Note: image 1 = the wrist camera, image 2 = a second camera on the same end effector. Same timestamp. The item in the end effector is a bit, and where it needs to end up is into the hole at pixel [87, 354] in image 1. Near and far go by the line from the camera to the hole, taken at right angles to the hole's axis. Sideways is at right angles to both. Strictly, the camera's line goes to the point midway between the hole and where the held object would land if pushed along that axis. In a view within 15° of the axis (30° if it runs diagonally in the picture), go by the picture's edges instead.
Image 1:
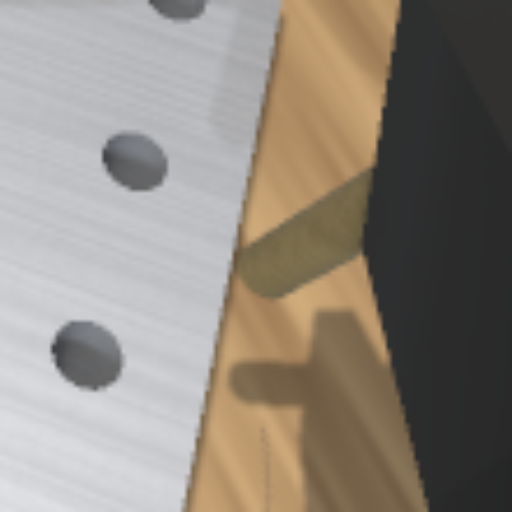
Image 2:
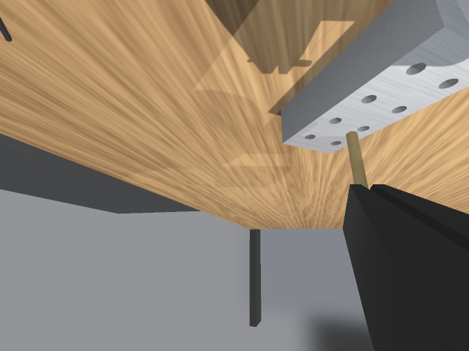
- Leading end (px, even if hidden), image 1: (263, 271)
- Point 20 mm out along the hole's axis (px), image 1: (159, 256)
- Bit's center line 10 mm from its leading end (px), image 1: (327, 234)
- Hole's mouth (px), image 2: (368, 99)
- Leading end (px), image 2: (351, 133)
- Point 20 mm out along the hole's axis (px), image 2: (376, 143)
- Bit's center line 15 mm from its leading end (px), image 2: (357, 166)
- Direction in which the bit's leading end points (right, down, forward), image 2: [0.07, -0.90, 0.44]
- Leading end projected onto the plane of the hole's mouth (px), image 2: (346, 99)
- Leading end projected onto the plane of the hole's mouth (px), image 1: (196, 346)

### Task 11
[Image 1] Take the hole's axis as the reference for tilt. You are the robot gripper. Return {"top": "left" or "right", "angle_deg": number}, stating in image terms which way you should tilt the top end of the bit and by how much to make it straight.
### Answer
{"top": "left", "angle_deg": 2.7}

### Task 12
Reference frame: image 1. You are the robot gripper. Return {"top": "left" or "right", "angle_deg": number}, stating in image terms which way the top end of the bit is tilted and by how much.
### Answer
{"top": "right", "angle_deg": 2.7}

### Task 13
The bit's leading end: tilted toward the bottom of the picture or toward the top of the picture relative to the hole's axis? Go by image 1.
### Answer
Up

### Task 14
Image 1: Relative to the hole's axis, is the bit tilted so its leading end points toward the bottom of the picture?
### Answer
No
